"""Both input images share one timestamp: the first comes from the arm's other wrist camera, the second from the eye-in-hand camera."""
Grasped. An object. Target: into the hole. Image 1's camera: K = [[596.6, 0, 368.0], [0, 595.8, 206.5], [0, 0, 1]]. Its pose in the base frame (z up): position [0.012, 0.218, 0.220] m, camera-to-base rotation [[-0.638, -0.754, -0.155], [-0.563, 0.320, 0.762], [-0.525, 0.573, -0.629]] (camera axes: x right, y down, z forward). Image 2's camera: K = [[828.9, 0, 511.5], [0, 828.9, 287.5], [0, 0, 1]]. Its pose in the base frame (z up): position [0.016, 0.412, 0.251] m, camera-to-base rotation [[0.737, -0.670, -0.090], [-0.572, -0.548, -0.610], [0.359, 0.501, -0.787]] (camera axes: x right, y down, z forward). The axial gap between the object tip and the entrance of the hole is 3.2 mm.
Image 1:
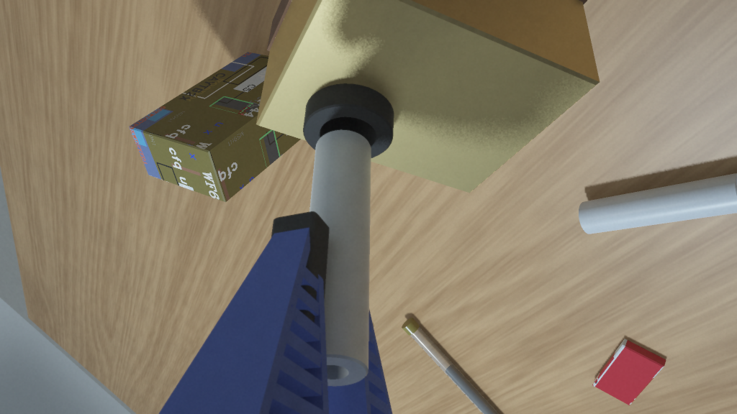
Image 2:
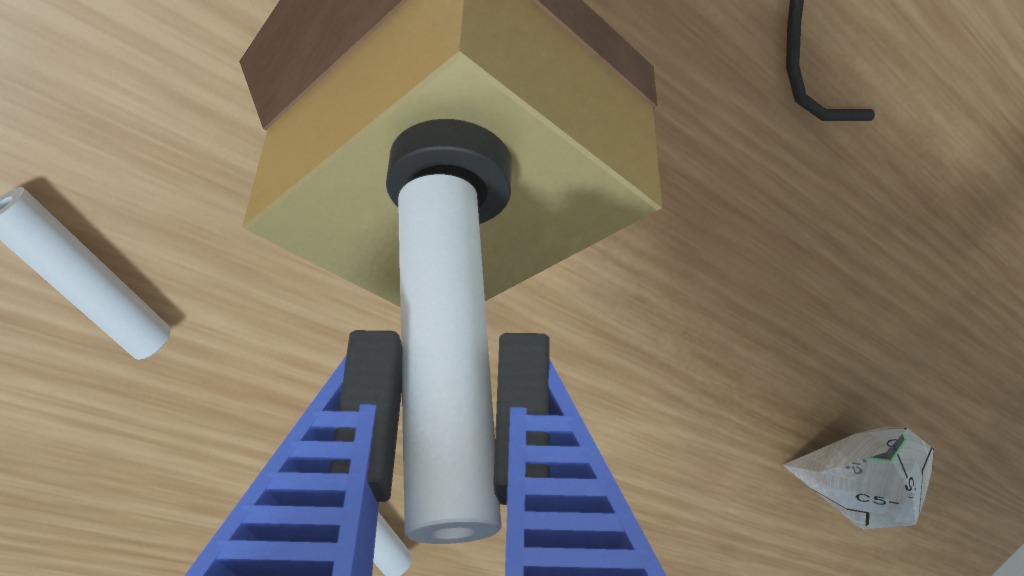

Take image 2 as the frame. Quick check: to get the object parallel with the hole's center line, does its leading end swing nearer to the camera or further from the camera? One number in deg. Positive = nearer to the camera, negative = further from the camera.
-4
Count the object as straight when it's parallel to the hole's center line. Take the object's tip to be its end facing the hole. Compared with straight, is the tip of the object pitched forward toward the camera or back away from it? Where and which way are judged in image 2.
The tip is pitched forward toward the camera.
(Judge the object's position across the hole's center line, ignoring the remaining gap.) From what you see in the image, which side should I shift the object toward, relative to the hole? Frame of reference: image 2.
The right
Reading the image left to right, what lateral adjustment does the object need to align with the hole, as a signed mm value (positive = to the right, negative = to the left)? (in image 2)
+1.8 mm
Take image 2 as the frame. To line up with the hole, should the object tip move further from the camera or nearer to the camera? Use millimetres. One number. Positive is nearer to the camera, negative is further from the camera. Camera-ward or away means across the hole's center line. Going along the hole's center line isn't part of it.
-1.5
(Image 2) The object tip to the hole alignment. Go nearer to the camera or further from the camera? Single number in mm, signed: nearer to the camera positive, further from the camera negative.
-1.5
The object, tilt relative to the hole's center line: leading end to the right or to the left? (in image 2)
left
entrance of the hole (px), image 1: x=348, y=135
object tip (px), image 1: x=343, y=150
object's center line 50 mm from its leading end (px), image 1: x=334, y=321
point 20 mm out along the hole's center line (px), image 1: x=342, y=199
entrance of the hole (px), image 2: x=448, y=191
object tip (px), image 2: x=437, y=198
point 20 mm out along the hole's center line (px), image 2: x=440, y=278
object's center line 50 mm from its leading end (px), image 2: x=450, y=460
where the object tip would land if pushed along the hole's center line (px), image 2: x=439, y=185
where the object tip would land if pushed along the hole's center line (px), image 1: x=344, y=140
